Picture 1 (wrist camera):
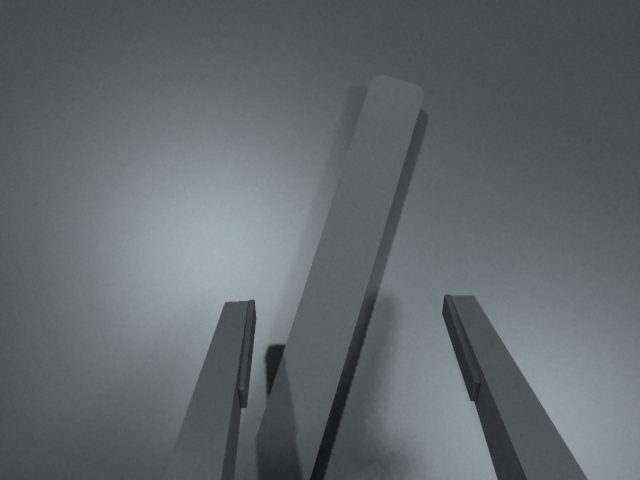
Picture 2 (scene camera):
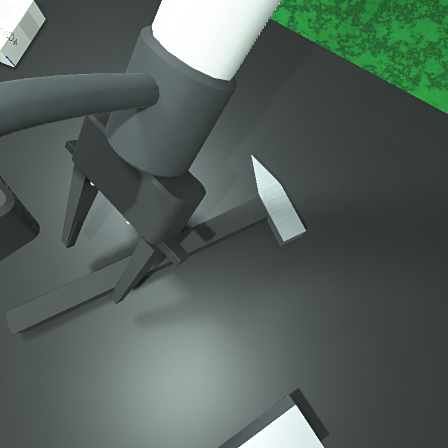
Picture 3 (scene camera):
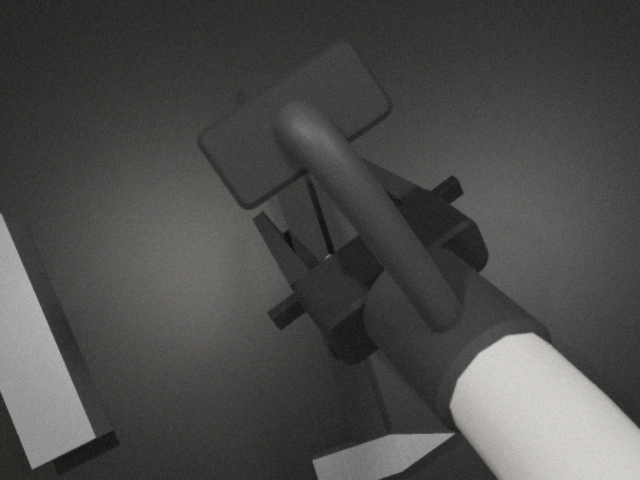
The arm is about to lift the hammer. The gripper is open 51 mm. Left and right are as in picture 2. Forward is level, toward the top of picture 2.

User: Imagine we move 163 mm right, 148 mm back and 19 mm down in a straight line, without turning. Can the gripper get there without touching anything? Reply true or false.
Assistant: false
